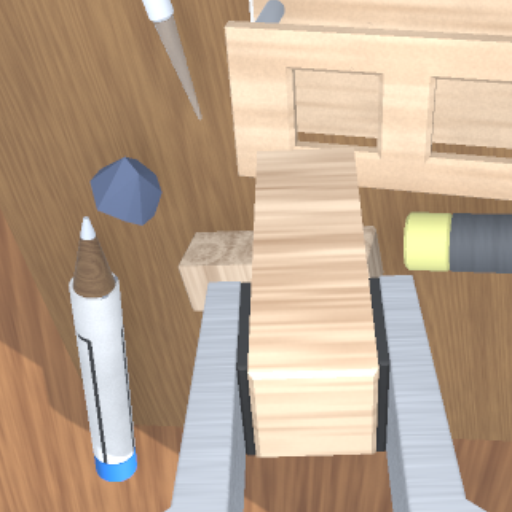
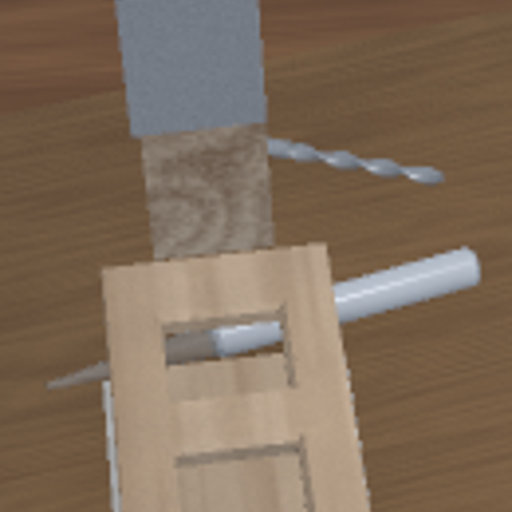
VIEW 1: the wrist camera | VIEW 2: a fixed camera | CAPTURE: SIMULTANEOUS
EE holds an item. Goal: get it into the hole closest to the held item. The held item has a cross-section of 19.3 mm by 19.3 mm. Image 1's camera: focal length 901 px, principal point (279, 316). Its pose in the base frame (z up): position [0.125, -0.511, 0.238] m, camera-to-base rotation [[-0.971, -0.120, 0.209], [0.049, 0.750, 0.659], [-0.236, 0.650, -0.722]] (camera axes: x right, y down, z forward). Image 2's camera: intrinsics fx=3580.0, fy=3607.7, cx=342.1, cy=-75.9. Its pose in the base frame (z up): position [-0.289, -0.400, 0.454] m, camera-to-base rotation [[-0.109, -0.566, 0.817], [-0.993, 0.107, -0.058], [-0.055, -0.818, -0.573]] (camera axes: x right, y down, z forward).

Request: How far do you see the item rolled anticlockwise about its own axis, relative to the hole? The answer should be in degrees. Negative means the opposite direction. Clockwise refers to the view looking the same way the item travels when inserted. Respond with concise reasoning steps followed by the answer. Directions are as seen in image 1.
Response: Across its tip, its midline runs from (263, 189) to (349, 186)
Matched to the hole, that would run from (263, 189) to (349, 186)
So it's rolled about 0°
So: 0

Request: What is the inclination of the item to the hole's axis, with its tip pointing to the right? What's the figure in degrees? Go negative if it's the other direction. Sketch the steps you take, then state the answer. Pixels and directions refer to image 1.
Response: Tip at (306, 187)
50 mm back along its center line: (312, 354)
If it were straight, that would be at (242, 350)
The difference has a component of 65.9 px to the right
At about 6.0 px/mm, that's 65.9 / 6.0 = 11.0 mm
Its rear end leans asin(11.0 / 50) = 13° that way, so its tip points to the left
So: -13

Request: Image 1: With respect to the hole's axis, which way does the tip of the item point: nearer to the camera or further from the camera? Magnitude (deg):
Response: Further, 4 degrees

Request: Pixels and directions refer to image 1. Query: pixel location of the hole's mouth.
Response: (334, 114)

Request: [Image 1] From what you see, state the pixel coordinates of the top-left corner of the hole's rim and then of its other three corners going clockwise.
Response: (290, 72), (378, 77), (376, 155), (294, 148)

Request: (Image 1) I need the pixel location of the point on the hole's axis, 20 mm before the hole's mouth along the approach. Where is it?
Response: (316, 159)

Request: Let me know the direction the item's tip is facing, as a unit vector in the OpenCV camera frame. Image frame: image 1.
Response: [0.00, -0.66, 0.75]

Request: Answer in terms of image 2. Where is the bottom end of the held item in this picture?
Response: (209, 208)

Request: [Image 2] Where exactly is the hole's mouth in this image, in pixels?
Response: (224, 350)

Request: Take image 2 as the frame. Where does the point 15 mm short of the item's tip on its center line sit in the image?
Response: (203, 150)

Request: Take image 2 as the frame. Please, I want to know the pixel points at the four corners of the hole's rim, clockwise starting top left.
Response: (160, 318), (278, 304), (289, 384), (169, 398)

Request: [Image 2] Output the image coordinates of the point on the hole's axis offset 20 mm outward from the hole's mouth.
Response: (215, 258)

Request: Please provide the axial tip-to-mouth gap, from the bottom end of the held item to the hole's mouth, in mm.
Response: 30.8 mm

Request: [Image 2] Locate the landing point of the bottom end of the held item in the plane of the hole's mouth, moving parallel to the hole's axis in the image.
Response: (223, 351)

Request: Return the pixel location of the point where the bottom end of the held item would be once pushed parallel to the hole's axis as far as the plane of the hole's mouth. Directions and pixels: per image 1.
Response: (335, 115)

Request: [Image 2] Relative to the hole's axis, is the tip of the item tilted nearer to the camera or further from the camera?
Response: Further

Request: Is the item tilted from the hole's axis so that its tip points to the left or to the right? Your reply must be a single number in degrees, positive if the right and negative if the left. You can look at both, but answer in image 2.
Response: 0
